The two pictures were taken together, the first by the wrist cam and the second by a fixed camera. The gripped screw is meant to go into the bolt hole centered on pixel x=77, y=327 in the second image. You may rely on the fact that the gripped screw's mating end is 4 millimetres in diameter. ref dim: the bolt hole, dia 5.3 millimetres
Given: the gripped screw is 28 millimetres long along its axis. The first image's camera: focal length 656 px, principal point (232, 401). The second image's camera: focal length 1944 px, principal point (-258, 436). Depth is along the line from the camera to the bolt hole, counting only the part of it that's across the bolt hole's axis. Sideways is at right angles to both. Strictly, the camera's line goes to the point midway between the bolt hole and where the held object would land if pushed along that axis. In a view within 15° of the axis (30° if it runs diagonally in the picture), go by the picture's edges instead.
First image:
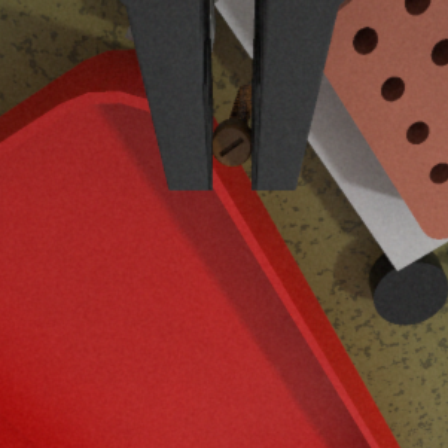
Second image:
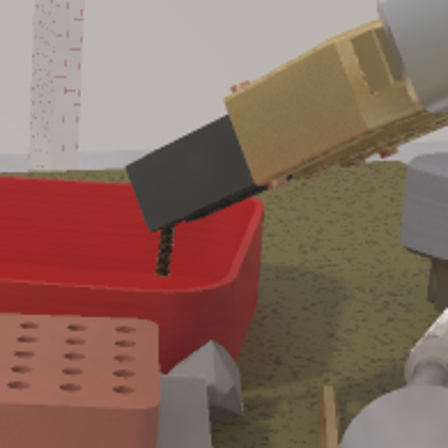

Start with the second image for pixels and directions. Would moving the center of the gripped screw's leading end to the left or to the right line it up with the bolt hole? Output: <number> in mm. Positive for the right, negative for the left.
-21
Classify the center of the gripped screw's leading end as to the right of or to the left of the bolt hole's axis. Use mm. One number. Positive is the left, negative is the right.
-21
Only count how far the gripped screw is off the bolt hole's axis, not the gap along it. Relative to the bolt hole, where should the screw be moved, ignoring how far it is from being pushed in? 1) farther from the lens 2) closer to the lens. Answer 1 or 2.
2
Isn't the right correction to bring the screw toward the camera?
Yes
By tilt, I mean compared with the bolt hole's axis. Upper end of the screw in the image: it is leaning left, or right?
right
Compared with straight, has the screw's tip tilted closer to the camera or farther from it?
Closer to the camera.
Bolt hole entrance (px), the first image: (392, 89)
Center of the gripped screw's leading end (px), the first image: (246, 93)
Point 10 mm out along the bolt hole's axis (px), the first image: (401, 105)
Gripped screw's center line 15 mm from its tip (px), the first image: (239, 120)
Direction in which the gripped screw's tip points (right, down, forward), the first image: [0.12, -0.68, 0.72]
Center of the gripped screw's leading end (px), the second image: (161, 275)
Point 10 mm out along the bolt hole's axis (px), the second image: (79, 290)
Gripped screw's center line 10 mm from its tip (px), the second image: (166, 238)
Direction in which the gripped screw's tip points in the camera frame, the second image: [-0.07, 0.96, 0.27]
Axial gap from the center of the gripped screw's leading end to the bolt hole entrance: 8 mm
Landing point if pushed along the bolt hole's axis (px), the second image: (160, 304)
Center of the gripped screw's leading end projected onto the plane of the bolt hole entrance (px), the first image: (246, 81)
